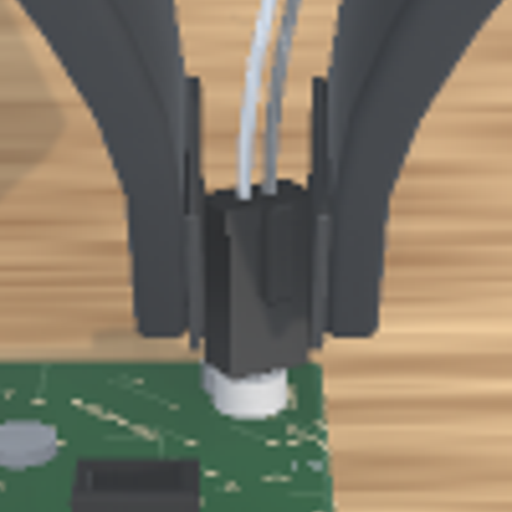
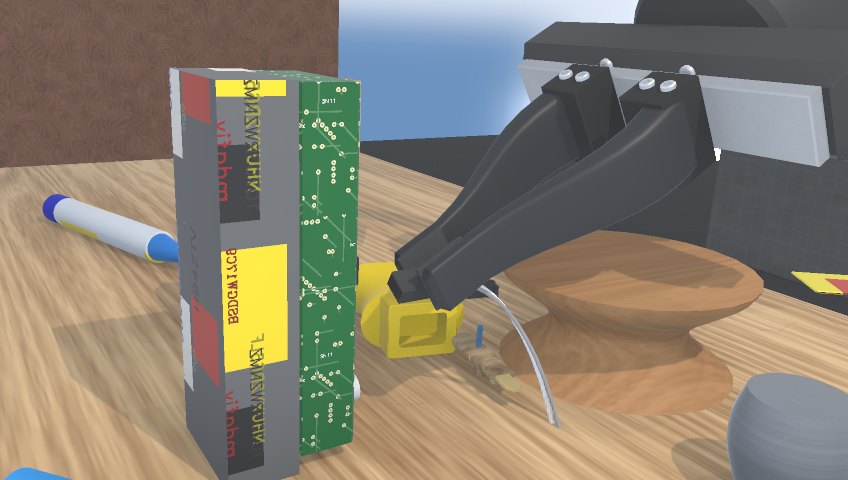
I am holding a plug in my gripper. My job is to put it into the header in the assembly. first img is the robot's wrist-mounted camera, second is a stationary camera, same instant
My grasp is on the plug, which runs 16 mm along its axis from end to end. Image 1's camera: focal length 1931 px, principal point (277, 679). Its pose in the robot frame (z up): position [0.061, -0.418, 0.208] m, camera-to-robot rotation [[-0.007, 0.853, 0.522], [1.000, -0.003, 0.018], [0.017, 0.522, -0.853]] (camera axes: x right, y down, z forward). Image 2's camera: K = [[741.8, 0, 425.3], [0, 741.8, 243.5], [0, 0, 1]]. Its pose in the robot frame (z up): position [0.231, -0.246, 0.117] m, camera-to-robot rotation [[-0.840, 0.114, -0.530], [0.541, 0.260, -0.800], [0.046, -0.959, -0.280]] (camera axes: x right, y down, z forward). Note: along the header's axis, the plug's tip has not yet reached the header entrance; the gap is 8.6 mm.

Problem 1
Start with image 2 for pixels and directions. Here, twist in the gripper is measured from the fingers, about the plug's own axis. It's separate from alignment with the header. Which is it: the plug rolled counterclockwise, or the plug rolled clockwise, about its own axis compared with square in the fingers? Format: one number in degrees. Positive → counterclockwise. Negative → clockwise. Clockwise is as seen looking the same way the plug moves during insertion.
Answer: 30

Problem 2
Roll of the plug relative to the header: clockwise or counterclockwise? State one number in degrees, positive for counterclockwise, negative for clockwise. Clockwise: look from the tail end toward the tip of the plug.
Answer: 30

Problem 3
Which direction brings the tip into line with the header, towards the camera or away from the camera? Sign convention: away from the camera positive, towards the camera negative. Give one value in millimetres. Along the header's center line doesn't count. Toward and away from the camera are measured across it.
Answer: 8

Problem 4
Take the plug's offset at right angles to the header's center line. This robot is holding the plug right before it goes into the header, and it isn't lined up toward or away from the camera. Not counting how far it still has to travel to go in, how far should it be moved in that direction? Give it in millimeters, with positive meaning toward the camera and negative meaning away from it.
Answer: -8 mm

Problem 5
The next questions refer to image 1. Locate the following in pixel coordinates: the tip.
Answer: (256, 365)

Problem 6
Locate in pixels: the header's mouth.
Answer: (136, 475)

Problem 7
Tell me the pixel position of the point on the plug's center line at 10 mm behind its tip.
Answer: (256, 257)

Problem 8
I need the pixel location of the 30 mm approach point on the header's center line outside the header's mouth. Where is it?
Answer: (124, 142)

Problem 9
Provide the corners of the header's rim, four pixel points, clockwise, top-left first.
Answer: (92, 463), (182, 463), (181, 488), (88, 488)

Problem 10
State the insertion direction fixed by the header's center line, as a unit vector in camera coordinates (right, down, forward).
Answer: [-0.01, 0.85, 0.52]

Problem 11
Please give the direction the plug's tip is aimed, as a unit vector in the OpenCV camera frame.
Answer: [-0.01, 0.85, 0.52]

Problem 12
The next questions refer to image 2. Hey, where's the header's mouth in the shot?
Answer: (350, 265)

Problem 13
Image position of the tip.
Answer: (394, 287)

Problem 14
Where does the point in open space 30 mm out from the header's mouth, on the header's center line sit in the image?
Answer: (436, 252)

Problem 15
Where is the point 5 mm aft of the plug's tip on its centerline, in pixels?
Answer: (409, 285)

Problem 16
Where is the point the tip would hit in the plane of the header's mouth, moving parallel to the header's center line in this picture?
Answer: (367, 292)

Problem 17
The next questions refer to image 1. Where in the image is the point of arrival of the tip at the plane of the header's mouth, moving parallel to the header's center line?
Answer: (256, 453)

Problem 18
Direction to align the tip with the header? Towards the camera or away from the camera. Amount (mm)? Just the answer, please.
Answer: 4 mm towards
